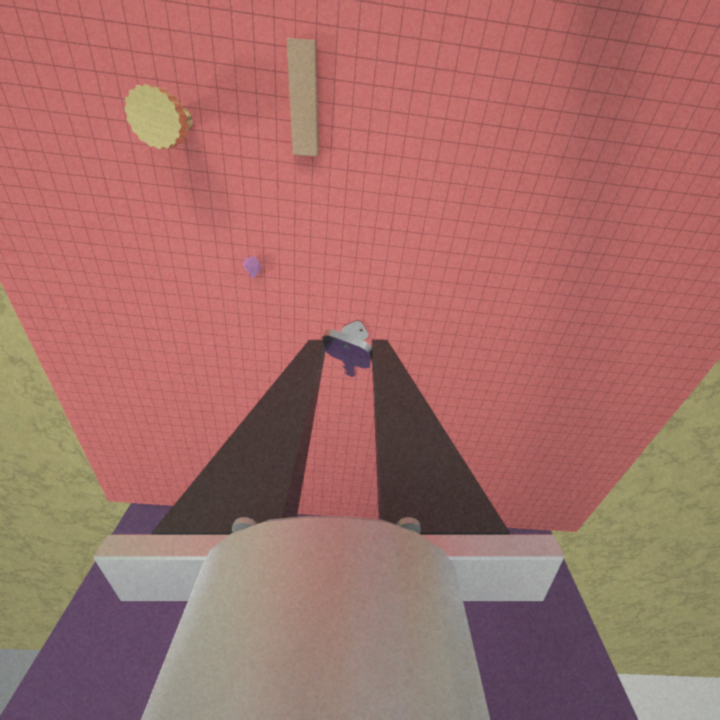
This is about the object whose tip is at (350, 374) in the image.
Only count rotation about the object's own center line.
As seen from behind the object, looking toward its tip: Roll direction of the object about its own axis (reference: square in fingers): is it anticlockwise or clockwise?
Clockwise
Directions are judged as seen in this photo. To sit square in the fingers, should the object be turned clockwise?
No
